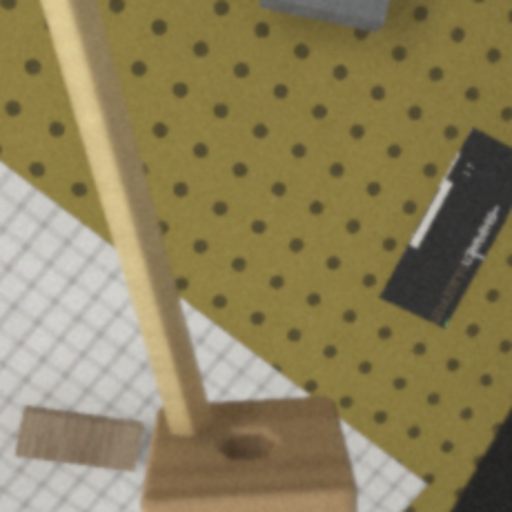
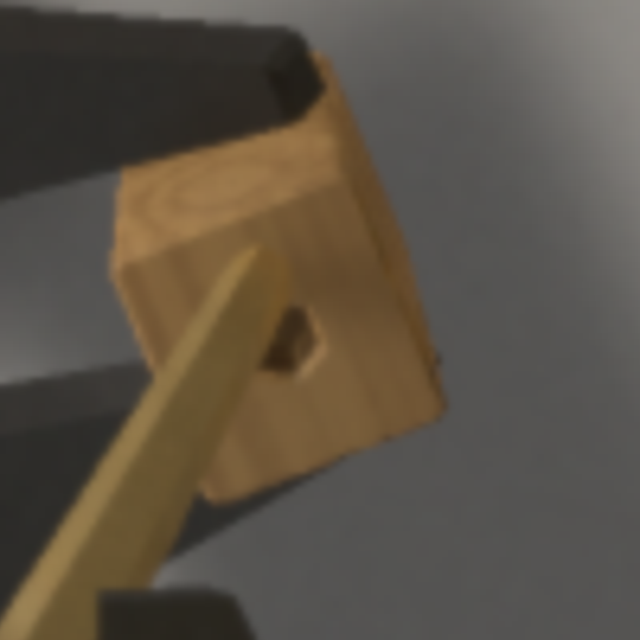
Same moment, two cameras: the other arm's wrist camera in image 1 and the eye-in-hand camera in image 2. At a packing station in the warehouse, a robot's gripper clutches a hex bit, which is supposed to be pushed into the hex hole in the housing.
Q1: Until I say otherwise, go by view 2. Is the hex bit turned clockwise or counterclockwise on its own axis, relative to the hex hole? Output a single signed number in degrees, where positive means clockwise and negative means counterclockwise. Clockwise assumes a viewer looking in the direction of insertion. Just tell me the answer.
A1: 22
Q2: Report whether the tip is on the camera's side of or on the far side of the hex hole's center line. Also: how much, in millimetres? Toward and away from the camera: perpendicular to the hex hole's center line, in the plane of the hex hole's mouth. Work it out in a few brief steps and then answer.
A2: View 2: tip at (261, 277), hex hole at (279, 341)
View 1: tip at (192, 423), hex hole at (247, 442)
Let g be the gap along the axis, d the offset away from view 2's camera, and s the offset to the right in view 2
s ≈ -0.7 mm
In view 2 it looks -3.3 mm out along the axis: 0.38 g + 0.93 d + 0.01 s = -3.3
In view 1 it looks 1.6 mm out along the axis: 0.86 g - 0.16 d + 0.49 s = 1.6
Solving: g = 1.5 mm, d = -4.1 mm
Answer: Camera's side, 4.1 mm
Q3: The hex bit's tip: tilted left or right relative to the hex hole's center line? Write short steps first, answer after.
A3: Tip at (261, 277)
30 mm back along its center line: (166, 449)
If it were straight, that would be at (282, 556)
The difference has a component of 107.4 px left
At about 25.17 px/mm, that's 107.4 / 25.17 = 4.3 mm
Its rear end leans asin(4.3 / 30) = 8° that way, so its tip points right
Answer: Right
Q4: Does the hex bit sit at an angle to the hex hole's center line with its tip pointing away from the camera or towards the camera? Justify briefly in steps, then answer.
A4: Tip at (261, 277)
30 mm back along its center line: (166, 449)
If it were straight, that would be at (282, 556)
The difference has a component of 107.3 px towards the camera
At about 24.34 px/mm, that's 107.3 / 24.34 = 4.4 mm
Its rear end leans asin(4.4 / 30) = 8° that way, so its tip points away from the camera
Answer: Away
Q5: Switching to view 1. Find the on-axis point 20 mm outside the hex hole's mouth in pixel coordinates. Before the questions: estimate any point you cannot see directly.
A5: (237, 183)
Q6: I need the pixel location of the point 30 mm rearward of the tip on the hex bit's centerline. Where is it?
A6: (77, 27)
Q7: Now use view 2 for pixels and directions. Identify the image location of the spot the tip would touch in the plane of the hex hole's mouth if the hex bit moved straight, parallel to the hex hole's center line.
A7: (261, 267)
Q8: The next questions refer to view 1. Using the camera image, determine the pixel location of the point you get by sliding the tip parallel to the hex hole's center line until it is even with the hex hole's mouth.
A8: (193, 441)
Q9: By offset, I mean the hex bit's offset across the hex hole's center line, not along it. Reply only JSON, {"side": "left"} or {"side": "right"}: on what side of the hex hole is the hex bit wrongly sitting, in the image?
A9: {"side": "left"}
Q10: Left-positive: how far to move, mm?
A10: -4.1 mm
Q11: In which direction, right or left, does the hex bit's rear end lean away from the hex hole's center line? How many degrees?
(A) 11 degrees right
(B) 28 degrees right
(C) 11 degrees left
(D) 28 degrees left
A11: C
